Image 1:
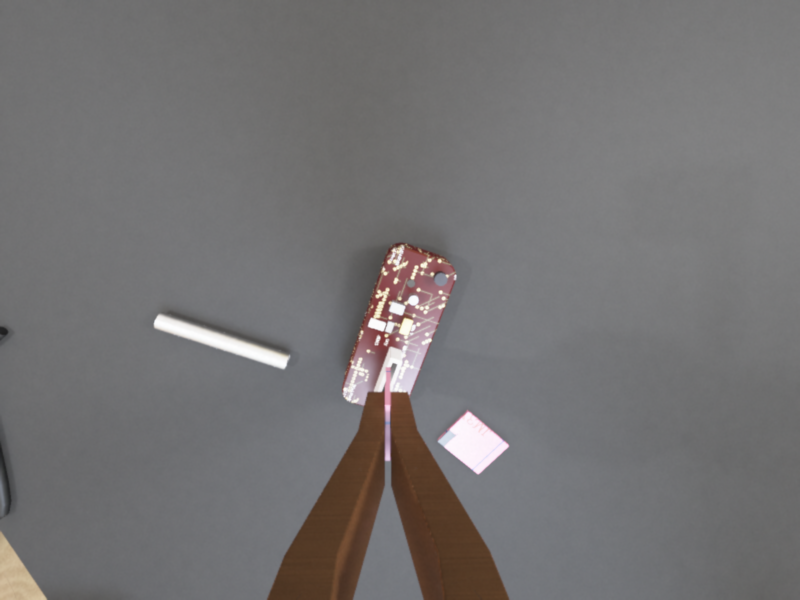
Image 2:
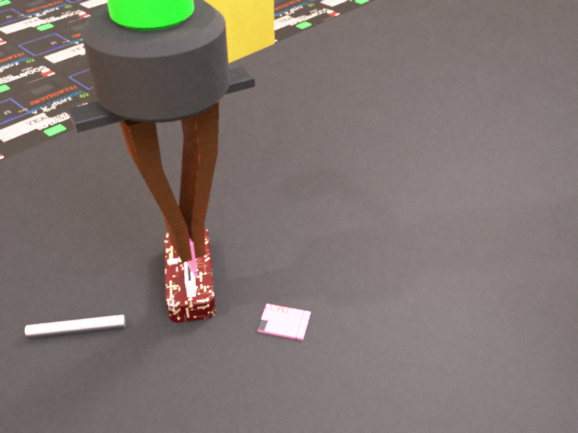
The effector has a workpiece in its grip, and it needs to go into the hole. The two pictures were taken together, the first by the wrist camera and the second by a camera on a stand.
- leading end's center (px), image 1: x=388, y=391
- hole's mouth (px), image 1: x=386, y=386
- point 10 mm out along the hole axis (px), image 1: x=386, y=397
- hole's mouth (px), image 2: x=188, y=268
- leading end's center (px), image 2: x=189, y=266
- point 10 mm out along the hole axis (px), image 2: x=187, y=258
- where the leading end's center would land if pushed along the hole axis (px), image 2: x=190, y=268
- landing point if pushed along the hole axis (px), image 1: x=388, y=388

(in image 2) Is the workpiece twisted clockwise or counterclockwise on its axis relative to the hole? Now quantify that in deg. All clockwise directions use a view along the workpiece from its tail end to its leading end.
19° counterclockwise

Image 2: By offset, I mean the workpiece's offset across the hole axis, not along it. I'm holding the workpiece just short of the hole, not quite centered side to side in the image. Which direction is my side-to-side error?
Rightward.

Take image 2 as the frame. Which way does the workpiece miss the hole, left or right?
right
